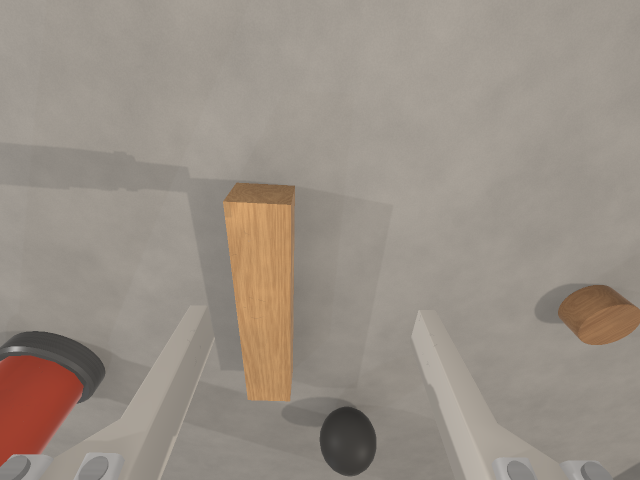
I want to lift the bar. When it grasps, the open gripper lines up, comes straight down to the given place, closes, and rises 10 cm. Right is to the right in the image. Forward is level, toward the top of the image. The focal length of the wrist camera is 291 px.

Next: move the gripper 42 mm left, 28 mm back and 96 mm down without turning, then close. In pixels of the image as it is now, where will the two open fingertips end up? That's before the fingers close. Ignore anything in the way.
(203, 245) and (306, 247)

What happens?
It's held firmly, and lifts cleanly.
